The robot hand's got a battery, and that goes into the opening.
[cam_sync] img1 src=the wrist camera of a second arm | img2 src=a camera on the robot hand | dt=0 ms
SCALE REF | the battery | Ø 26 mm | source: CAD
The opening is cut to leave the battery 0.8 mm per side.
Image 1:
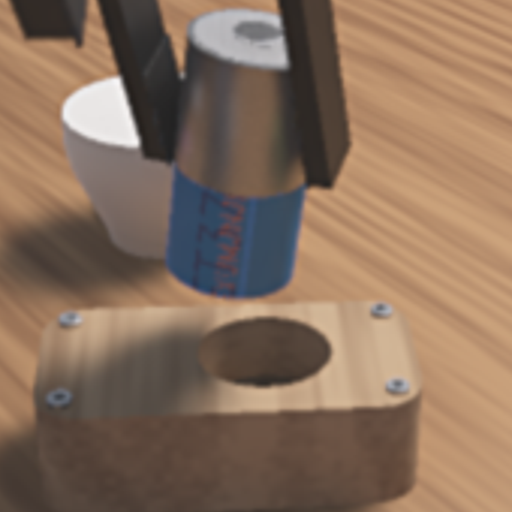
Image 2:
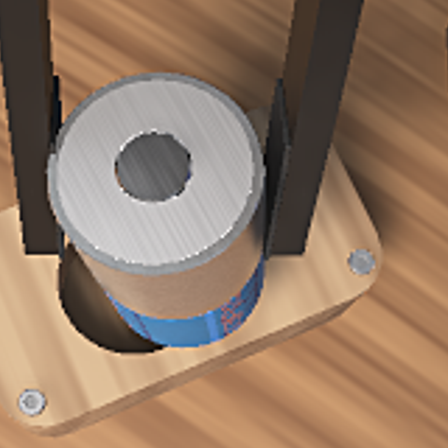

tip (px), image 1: x=229, y=265
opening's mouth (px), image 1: x=265, y=350
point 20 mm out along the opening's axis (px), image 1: x=263, y=265
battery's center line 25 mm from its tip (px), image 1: x=243, y=156
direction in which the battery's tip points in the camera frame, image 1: [-0.18, 0.82, 0.54]
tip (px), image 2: x=185, y=270
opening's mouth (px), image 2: x=133, y=279
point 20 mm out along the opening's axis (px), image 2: x=134, y=251
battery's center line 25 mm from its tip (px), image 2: x=172, y=228
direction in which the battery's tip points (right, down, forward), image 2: [0.14, 0.07, 0.99]
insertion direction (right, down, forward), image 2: [0.00, 0.07, 1.00]
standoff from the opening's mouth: 17 mm
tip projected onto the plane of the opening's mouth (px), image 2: x=179, y=293
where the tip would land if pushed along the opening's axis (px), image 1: x=231, y=337

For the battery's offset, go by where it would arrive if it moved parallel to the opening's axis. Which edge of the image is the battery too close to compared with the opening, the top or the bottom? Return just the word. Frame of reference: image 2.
bottom

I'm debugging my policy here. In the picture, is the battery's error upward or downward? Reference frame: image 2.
Downward

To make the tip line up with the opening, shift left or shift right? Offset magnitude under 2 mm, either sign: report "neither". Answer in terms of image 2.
left

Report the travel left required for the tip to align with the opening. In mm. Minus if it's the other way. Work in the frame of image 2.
8

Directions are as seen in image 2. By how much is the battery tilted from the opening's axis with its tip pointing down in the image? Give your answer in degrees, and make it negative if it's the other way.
0

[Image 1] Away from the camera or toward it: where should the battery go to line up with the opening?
Toward it

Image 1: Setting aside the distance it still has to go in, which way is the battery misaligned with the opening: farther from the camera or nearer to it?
Farther
